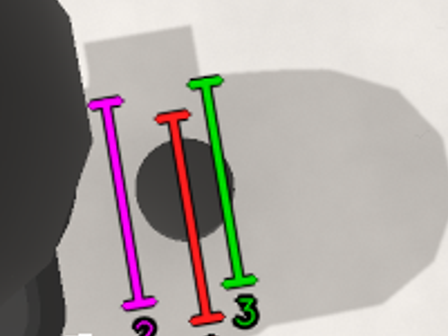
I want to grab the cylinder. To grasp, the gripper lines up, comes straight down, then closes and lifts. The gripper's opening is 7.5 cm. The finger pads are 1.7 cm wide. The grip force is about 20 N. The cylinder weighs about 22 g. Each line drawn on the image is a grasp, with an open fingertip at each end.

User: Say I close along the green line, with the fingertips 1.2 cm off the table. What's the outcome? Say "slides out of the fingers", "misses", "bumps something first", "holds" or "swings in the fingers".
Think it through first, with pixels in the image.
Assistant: Open fingertips: [205, 82] and [239, 281]
Way in: clear.
The fingers overlap it by 1.3 cm from their tips.
Width at the pads: 3.3 cm
Once gripped, the pads press on it about 15° from head-on.
Weight: about 22 g
Center of mass: [185, 191], 1.2 cm horizontally from the middle of where it's gripped
The pads can hold that.
Answer: holds
